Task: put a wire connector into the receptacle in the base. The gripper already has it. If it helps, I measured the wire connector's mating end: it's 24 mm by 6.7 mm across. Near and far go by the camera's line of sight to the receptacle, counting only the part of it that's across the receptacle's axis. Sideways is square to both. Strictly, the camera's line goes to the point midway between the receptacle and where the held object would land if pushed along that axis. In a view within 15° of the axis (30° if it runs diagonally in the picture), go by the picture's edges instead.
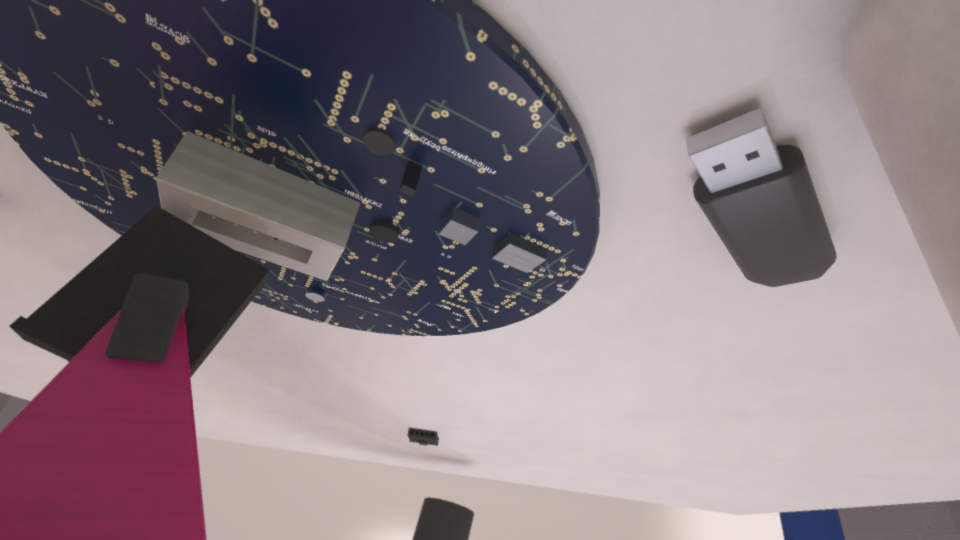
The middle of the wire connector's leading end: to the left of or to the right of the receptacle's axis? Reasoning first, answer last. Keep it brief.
Leading end at (214, 245), receptacle at (253, 237)
Gap along the axis ≈ 4.5 mm
Pushed straight in, it lands at (224, 228)
Its miss has a component of 30.3 px to the left
Scale that way ≈ 5.26 px/mm
Offset = 30.3 / 5.26 = 5.8 mm
So: left
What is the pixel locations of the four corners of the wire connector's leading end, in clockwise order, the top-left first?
(156, 204), (270, 269), (266, 282), (159, 221)
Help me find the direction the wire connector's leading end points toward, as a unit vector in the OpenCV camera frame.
[0.31, -0.74, 0.60]
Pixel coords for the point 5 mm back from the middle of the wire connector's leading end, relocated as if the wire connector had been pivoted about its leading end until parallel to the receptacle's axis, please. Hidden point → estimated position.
(204, 266)
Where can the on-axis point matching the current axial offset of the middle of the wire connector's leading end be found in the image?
(244, 255)
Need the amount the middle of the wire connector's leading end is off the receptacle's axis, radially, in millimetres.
5.9
